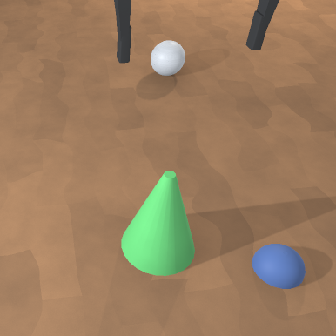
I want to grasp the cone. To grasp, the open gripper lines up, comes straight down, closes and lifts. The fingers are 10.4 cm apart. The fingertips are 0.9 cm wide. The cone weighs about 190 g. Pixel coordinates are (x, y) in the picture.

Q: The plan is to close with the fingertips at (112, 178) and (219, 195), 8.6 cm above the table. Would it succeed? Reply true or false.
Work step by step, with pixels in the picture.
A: Way in: clear.
The fingers overlap it by 2.0 cm from their tips.
Width at the pads: 2.3 cm
Once gripped, the pads press on it about 20° from head-on.
Weight: about 190 g
Center of mass: (160, 227), 0.3 cm horizontally from the middle of where it's gripped
The pads can hold that.
Answer: true
